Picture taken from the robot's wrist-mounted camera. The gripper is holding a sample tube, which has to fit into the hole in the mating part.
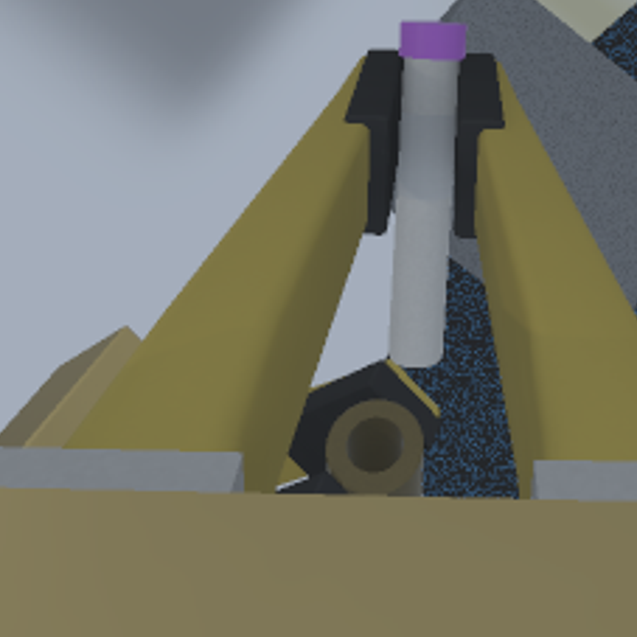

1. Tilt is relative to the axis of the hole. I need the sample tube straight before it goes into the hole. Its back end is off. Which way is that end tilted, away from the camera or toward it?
Away from the camera.
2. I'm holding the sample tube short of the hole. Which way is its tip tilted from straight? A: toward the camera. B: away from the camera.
A
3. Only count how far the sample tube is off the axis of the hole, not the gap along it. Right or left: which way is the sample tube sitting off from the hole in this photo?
right
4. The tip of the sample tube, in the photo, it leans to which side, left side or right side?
left
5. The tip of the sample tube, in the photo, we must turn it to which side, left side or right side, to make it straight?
right
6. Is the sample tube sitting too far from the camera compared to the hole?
Yes
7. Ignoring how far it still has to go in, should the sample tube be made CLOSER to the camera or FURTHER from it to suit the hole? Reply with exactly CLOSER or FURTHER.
CLOSER
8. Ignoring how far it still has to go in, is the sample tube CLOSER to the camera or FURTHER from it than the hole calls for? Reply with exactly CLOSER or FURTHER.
FURTHER
